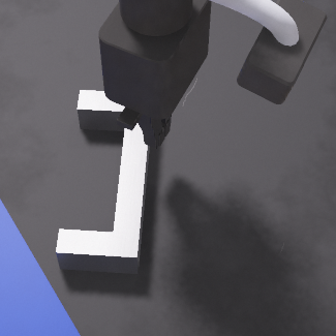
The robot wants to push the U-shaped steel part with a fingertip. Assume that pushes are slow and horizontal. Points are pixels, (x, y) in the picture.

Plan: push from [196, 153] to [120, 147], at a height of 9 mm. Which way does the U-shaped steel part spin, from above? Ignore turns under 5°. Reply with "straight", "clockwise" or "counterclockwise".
counterclockwise
